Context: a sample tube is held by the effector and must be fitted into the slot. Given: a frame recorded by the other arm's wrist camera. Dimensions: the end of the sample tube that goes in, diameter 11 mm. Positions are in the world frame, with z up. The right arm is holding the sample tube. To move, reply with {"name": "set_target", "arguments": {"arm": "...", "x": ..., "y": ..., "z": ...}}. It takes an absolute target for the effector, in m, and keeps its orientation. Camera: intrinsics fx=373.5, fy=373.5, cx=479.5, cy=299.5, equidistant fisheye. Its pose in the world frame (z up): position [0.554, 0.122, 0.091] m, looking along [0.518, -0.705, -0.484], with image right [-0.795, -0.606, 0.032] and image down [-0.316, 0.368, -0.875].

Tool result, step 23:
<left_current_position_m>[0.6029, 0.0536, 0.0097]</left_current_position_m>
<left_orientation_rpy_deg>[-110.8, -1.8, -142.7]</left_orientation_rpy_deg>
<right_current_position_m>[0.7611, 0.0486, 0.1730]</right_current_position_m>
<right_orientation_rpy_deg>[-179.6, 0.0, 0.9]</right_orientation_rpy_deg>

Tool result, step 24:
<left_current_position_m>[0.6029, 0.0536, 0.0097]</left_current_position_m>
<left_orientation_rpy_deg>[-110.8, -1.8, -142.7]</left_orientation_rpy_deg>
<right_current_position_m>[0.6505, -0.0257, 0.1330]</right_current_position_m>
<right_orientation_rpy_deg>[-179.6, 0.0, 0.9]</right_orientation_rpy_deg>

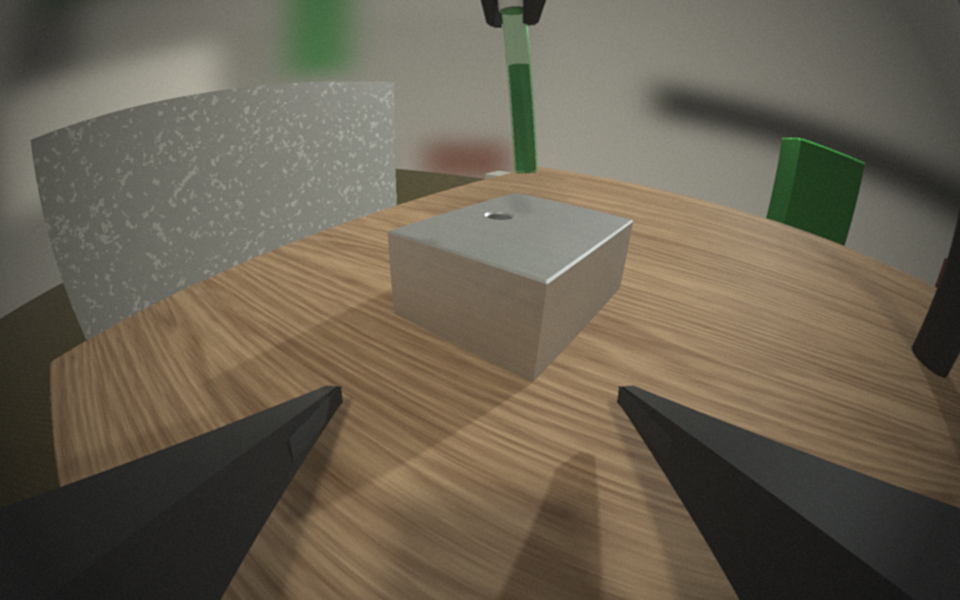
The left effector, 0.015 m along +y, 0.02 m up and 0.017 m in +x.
{"name": "set_target", "arguments": {"arm": "left", "x": 0.6199, "y": 0.0686, "z": 0.0297}}
